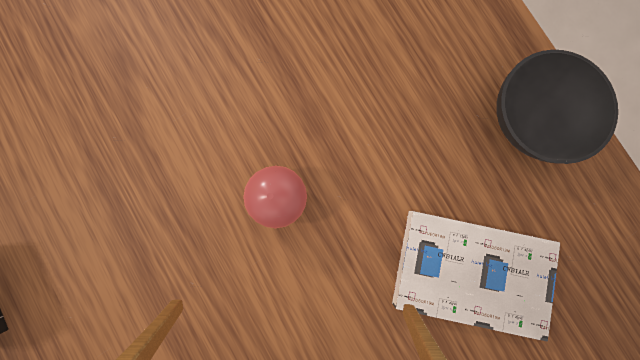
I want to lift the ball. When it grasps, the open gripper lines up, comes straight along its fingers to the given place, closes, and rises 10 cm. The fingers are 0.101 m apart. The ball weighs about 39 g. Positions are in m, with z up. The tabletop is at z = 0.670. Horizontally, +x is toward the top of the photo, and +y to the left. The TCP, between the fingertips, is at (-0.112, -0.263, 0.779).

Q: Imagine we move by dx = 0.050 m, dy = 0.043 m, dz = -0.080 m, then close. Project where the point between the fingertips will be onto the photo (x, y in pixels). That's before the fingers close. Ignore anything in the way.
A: (249, 198)

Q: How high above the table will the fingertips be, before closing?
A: 0.029 m

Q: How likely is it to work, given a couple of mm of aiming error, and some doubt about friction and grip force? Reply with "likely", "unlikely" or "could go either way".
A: likely

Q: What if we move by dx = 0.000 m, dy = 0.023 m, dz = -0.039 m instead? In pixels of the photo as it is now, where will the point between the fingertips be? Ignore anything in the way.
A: (262, 280)

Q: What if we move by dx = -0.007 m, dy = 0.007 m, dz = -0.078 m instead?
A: (293, 274)

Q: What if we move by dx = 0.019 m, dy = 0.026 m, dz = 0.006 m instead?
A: (232, 267)

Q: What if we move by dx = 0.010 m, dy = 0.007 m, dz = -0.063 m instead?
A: (292, 255)
